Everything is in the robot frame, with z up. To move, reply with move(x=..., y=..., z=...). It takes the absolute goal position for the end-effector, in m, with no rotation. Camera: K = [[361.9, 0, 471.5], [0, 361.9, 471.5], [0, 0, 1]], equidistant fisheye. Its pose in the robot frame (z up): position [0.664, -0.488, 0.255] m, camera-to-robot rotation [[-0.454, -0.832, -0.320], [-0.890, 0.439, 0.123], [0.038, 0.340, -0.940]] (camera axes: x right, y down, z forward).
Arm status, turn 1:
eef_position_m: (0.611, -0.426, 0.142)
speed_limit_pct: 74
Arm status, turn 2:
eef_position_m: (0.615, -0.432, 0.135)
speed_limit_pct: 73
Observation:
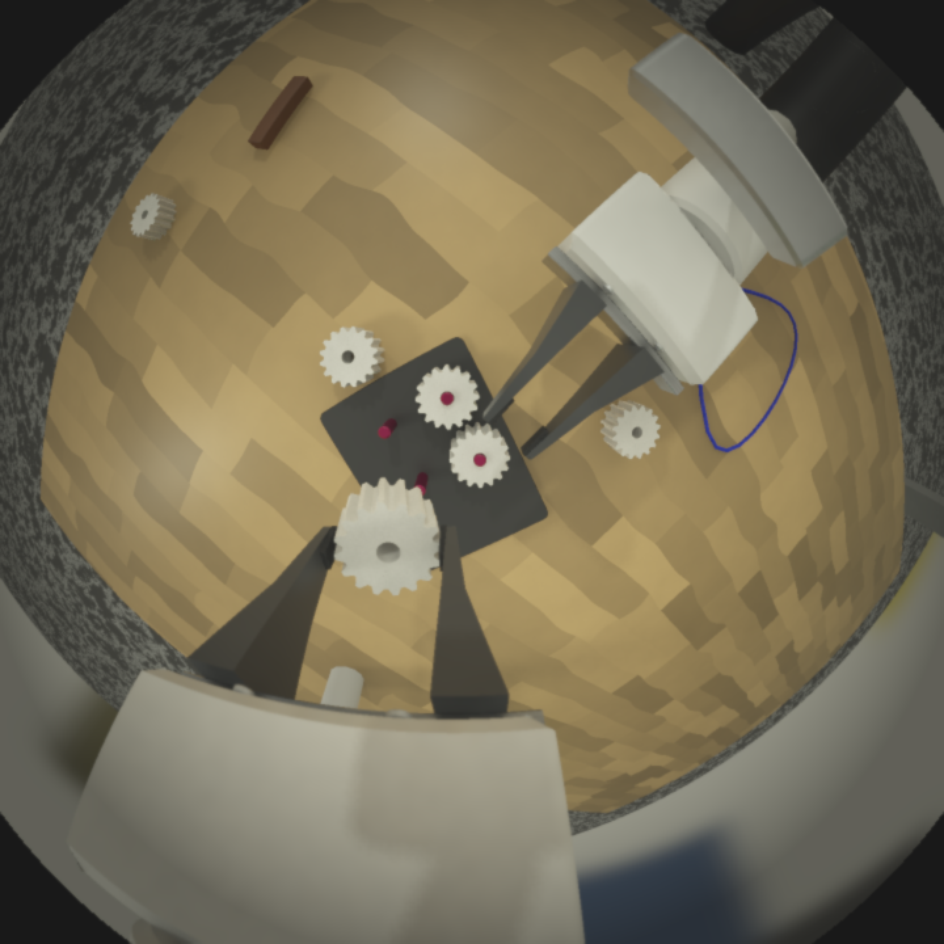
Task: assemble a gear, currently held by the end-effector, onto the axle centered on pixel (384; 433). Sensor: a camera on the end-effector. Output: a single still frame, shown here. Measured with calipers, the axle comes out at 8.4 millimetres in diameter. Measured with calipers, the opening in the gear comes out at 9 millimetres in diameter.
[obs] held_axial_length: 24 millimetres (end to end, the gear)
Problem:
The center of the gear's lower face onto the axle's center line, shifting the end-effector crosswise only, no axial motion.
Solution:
move(x=0.638, y=-0.424, z=0.135)

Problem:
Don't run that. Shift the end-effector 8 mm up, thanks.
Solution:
move(x=0.615, y=-0.432, z=0.143)
